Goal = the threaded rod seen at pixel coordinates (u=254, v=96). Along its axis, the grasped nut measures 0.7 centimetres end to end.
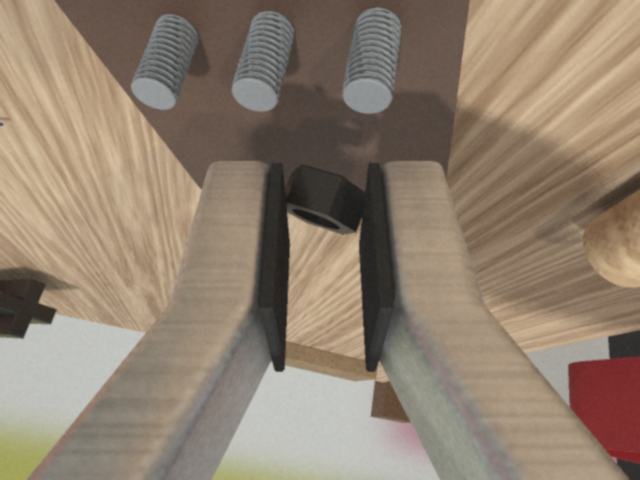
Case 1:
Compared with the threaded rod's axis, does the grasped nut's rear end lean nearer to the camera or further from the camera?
Further

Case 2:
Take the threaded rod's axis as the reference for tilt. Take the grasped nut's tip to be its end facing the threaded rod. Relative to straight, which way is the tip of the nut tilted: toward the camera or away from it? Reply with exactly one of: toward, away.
toward

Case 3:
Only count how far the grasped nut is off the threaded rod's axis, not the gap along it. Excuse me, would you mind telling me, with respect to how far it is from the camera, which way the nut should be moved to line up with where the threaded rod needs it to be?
Nearer the camera

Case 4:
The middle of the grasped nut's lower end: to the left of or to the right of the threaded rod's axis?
Right

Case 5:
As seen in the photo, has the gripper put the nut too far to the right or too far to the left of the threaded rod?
It has put it too far to the right.

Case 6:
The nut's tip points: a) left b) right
b

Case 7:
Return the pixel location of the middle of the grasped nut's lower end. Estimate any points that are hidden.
x=330, y=183

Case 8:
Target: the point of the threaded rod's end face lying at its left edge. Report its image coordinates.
x=231, y=90

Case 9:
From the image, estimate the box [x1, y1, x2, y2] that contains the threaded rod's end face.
[231, 80, 277, 112]

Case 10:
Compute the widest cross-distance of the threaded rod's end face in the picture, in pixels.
48 px

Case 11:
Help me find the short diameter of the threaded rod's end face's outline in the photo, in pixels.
29 px

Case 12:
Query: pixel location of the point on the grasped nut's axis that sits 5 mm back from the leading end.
x=319, y=209

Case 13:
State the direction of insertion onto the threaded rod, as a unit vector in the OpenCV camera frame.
[0.16, -0.91, 0.38]

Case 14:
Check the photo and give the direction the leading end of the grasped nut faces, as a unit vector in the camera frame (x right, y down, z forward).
[0.36, -0.93, 0.13]

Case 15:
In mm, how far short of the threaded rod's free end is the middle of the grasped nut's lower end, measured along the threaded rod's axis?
9 mm

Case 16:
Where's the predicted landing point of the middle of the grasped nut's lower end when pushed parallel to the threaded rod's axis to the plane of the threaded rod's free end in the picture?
x=338, y=139
